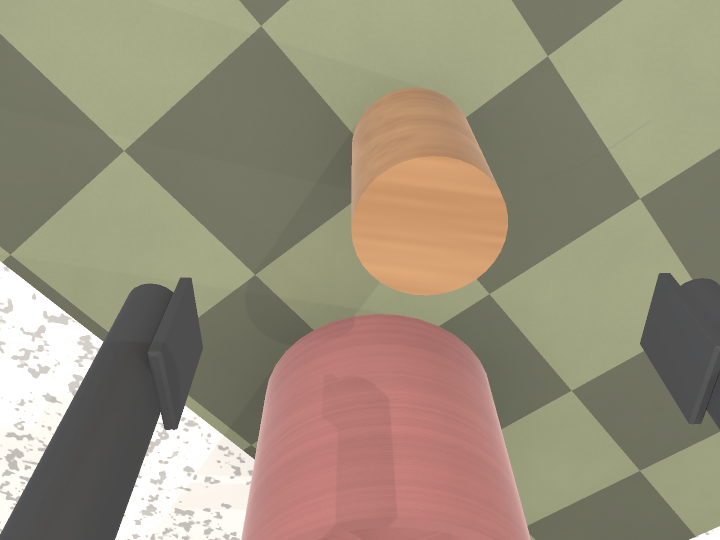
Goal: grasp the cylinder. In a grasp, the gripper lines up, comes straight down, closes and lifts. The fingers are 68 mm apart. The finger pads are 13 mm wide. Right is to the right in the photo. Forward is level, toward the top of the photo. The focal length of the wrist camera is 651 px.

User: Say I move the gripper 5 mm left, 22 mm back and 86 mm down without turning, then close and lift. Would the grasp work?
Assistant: Yes.

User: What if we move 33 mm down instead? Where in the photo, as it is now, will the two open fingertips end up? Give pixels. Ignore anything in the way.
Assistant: [232, 216] and [582, 212]

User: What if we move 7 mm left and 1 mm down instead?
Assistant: [152, 308] and [597, 304]

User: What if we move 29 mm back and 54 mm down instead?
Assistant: [258, 284] and [534, 281]

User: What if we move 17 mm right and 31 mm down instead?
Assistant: [318, 220] and [672, 216]

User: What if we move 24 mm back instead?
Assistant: [216, 429] and [615, 425]

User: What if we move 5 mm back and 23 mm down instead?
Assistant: [226, 262] and [593, 259]

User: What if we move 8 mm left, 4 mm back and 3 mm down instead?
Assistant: [153, 321] and [582, 317]

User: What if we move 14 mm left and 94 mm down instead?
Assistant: [214, 117] and [463, 114]
